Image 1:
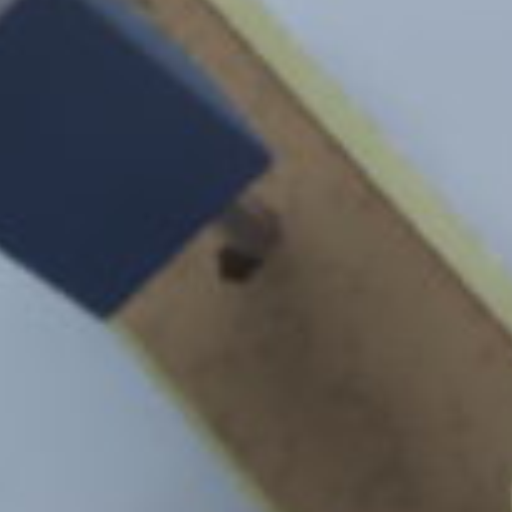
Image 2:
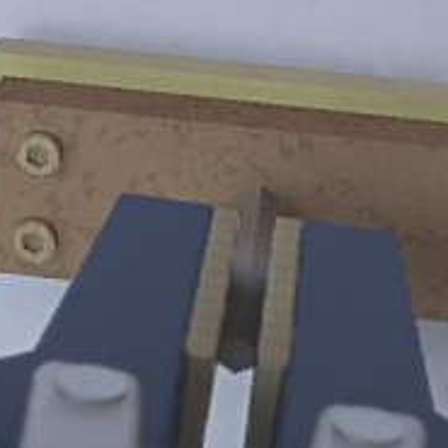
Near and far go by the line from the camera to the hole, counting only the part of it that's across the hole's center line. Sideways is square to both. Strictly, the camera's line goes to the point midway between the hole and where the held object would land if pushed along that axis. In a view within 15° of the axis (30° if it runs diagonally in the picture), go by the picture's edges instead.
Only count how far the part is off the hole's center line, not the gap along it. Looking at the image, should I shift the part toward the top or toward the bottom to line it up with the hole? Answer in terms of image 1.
Shift it toward the bottom of the image.
